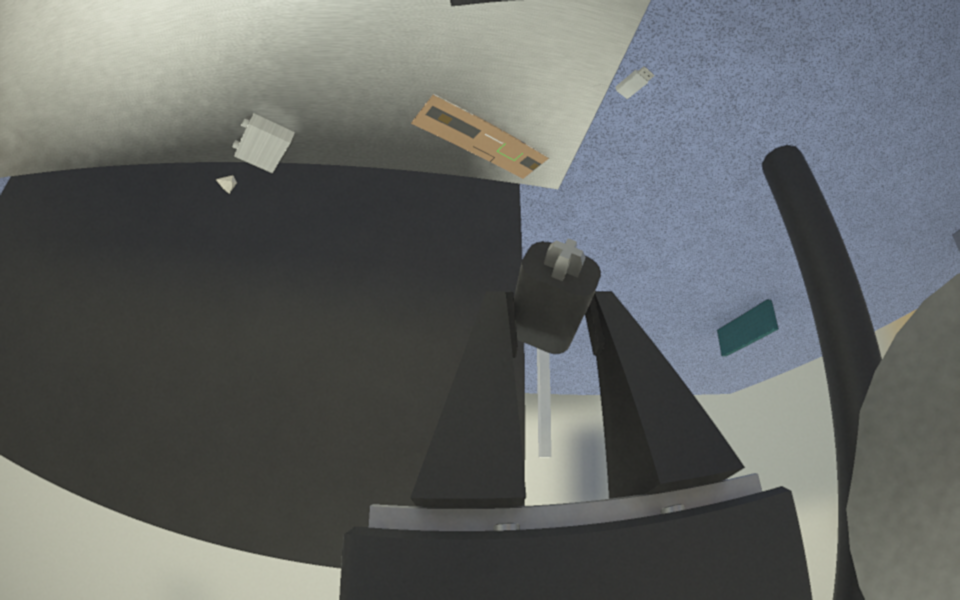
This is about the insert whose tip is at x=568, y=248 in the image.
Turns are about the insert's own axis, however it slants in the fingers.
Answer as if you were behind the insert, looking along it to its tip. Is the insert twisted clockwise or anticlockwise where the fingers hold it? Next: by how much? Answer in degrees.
anticlockwise, 26.0°
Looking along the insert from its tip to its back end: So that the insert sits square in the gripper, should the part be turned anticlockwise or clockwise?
anticlockwise
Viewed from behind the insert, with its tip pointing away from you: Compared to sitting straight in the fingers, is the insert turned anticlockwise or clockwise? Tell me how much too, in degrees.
anticlockwise, 26.0°
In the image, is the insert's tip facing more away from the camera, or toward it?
toward
